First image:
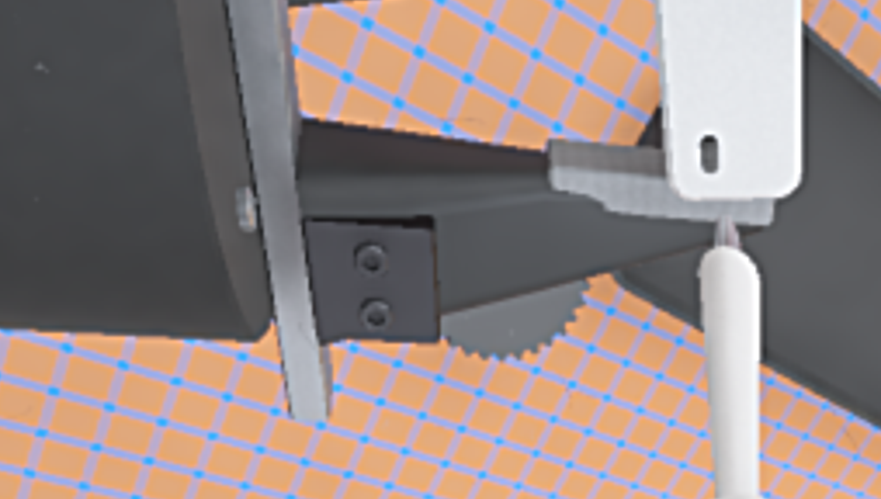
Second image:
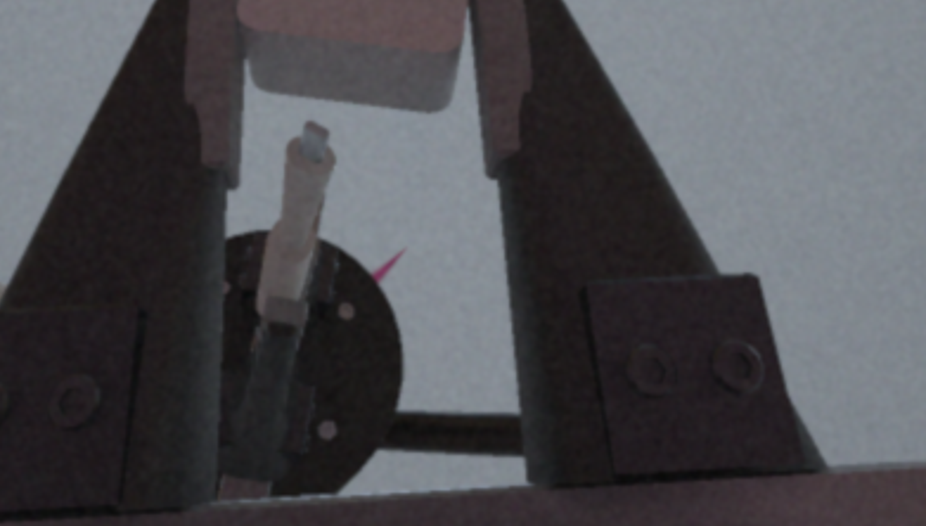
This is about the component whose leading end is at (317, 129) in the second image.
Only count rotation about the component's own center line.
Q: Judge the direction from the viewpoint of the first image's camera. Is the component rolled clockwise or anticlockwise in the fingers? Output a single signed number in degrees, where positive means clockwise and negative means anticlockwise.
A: -18.1
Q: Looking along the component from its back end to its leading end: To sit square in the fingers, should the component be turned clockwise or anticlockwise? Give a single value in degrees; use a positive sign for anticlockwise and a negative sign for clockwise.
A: -18.1
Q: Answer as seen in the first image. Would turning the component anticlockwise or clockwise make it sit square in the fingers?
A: clockwise
